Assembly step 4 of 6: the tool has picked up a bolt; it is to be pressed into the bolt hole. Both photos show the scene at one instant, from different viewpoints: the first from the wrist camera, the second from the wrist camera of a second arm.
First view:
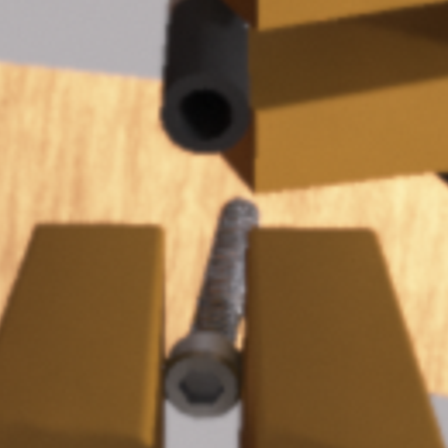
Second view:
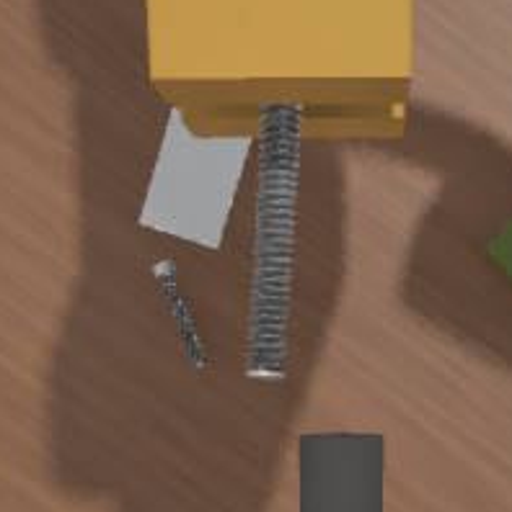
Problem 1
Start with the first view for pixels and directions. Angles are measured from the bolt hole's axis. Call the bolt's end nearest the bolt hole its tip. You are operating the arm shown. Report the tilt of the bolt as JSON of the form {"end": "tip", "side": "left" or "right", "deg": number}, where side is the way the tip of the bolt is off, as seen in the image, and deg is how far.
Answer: {"end": "tip", "side": "right", "deg": 6}
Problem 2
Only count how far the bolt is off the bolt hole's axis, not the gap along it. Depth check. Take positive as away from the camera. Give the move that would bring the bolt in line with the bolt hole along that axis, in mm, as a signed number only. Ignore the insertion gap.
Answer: -7
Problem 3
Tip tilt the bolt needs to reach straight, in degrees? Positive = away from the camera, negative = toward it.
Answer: -4°
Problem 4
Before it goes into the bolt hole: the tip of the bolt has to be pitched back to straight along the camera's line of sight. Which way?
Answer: Toward the lens
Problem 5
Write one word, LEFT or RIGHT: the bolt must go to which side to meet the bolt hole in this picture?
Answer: LEFT
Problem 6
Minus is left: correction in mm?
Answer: -3 mm
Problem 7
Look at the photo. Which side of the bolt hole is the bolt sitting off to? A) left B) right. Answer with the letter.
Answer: B
